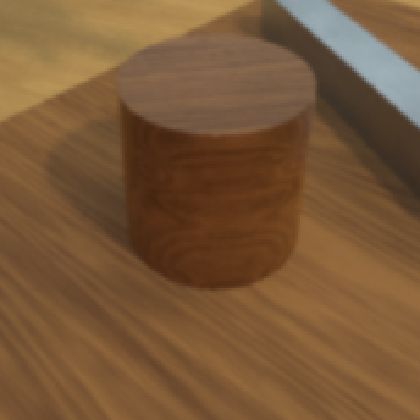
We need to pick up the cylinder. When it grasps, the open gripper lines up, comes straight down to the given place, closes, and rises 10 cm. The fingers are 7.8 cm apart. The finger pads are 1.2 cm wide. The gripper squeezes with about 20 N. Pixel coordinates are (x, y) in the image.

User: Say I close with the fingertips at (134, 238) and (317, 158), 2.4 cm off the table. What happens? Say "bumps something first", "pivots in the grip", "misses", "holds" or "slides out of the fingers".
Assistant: holds
